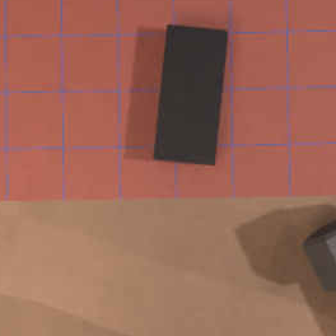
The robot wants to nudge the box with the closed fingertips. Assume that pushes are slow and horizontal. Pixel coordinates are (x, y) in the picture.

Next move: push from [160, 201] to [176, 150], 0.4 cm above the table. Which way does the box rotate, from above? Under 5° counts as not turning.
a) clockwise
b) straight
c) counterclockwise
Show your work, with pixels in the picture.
In the picture, it goes mostly up.
The center of mass is at [191, 96].
The push's line passes through the center of mass.
Pushing up, through the center of mass, slides it with almost no turn.
Answer: b
